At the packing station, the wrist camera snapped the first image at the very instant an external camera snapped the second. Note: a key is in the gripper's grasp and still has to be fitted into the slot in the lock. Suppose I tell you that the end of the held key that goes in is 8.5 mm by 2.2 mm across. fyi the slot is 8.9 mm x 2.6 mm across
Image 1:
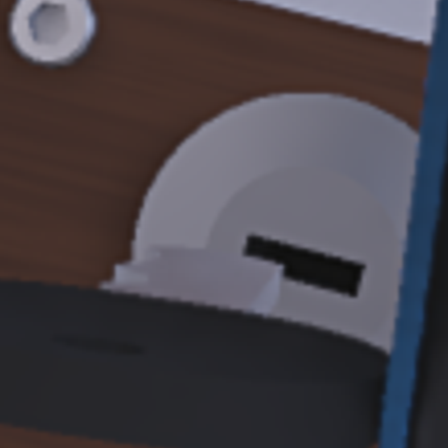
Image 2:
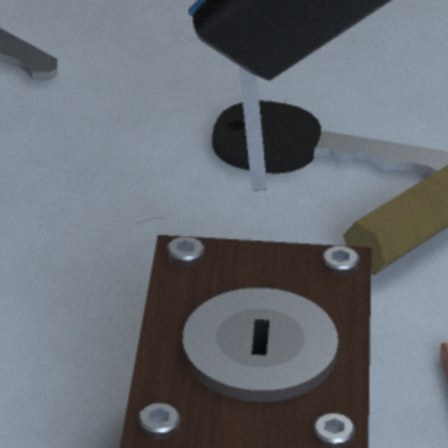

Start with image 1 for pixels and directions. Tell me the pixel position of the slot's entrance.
x=302, y=265

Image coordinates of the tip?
x=214, y=268

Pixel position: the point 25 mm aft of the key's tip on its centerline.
x=166, y=313

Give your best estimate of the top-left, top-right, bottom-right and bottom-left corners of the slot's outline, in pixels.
x=248, y=233, x=365, y=264, x=356, y=298, x=239, y=266

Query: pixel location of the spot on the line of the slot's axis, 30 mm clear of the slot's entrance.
x=221, y=251

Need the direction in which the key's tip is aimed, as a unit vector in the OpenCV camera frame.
[0.13, -0.09, 0.99]

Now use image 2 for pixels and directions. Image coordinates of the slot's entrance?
x=260, y=337

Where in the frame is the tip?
x=259, y=184

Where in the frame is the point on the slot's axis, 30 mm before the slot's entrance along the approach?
x=266, y=188

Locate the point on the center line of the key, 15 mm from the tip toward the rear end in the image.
x=251, y=109

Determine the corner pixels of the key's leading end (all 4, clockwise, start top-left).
x=251, y=179, x=265, y=178, x=266, y=190, x=252, y=191

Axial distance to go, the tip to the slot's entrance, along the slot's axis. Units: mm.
31 mm

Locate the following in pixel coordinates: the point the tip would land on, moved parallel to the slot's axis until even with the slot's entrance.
x=254, y=336

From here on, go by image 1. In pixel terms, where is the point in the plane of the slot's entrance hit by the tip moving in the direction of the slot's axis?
x=297, y=279

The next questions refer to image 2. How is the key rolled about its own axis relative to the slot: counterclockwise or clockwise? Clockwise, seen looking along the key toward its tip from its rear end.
counterclockwise

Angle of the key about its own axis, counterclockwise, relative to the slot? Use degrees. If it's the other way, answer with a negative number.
6

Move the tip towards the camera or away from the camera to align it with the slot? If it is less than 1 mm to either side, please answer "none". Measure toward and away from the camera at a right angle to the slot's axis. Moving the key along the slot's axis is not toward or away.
none

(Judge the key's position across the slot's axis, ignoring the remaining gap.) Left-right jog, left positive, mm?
-1 mm

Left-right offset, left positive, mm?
1 mm

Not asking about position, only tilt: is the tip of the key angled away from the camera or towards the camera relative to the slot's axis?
away

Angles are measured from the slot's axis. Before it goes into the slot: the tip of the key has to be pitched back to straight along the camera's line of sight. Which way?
Toward the lens
